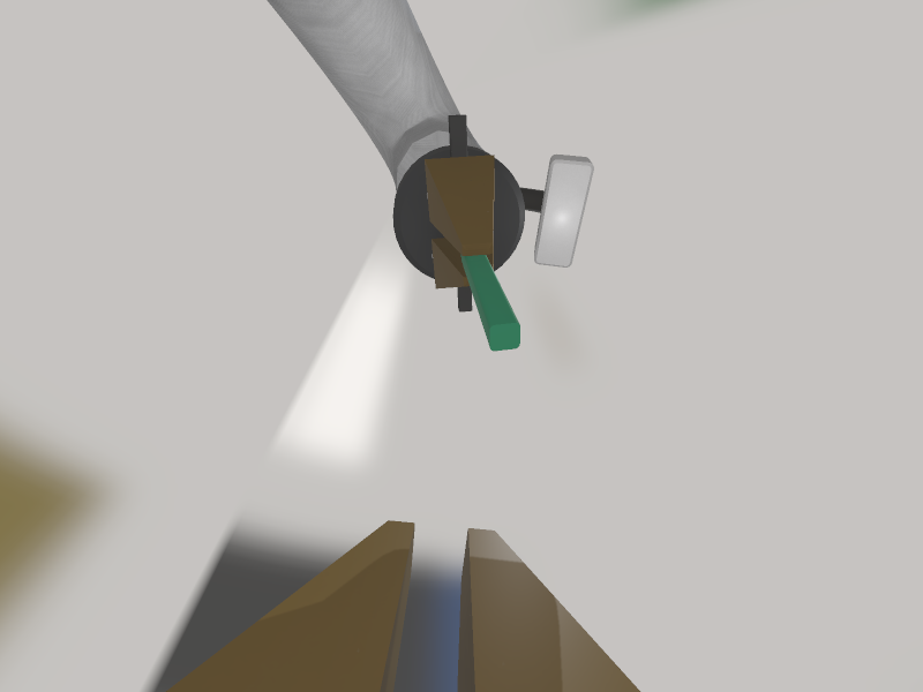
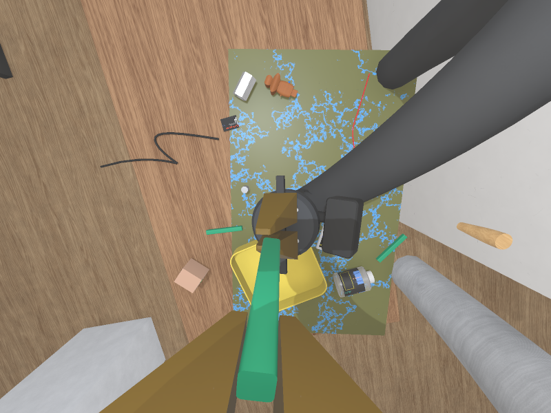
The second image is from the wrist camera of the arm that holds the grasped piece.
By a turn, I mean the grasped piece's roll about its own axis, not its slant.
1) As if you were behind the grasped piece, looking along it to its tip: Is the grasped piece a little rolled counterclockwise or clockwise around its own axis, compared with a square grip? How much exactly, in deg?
1° clockwise
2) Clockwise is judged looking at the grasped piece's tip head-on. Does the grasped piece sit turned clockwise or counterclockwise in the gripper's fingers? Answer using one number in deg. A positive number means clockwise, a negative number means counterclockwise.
-1
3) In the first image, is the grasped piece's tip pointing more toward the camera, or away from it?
Toward
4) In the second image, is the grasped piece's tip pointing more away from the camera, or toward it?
Away
